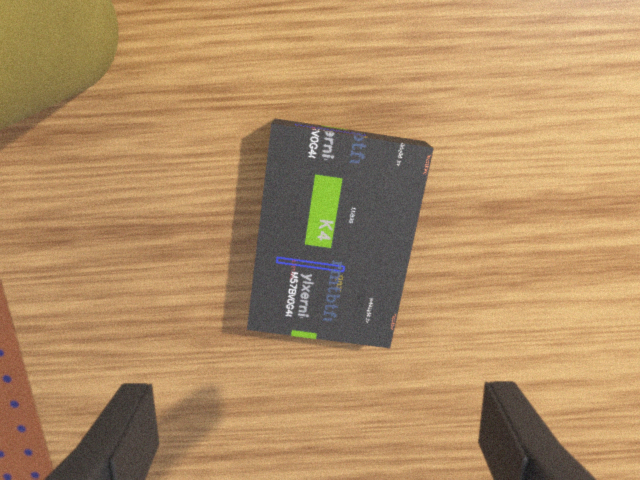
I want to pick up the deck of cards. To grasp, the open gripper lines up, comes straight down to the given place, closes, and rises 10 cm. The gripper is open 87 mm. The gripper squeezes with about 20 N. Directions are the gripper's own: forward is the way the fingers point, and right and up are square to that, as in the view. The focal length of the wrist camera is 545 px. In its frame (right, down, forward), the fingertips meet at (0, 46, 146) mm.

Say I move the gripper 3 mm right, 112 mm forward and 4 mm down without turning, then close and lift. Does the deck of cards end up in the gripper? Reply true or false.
true

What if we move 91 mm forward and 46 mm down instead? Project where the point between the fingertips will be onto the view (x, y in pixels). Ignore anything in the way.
(318, 373)

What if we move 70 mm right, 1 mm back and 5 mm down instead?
(578, 429)

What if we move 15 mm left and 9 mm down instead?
(264, 442)

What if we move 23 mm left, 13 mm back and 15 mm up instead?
(220, 393)
